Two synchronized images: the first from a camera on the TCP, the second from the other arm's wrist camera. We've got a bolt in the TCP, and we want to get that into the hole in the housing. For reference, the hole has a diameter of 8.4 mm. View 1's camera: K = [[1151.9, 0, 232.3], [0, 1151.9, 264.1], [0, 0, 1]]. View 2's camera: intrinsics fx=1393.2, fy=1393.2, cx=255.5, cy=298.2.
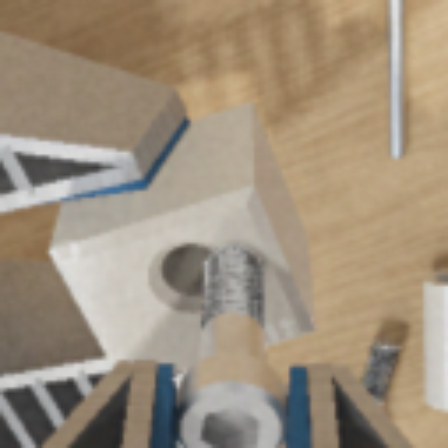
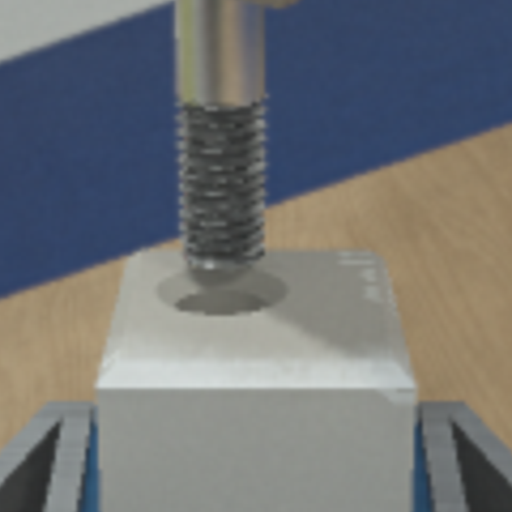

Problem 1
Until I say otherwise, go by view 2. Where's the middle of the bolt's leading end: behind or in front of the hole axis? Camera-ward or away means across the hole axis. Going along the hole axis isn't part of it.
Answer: behind
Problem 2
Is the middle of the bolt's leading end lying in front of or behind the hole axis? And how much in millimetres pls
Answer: behind, 6.0 mm
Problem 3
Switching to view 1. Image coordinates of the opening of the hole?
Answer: (191, 277)
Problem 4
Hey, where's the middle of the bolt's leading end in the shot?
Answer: (234, 268)
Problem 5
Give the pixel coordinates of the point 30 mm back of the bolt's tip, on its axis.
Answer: (231, 421)
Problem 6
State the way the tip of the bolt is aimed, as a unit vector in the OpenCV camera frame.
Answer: [0.01, -0.55, 0.83]
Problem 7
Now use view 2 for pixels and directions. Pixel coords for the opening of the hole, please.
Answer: (221, 289)
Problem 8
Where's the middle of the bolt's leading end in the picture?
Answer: (223, 256)
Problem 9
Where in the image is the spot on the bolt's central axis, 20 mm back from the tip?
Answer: (220, 40)
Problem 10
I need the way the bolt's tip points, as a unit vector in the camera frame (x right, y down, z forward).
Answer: [0.00, 0.93, 0.38]
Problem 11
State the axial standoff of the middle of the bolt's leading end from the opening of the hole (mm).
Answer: 1.0 mm
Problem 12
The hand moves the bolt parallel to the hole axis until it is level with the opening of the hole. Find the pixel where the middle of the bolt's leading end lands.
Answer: (223, 266)
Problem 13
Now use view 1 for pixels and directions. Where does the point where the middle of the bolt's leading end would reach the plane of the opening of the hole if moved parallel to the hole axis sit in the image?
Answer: (234, 264)
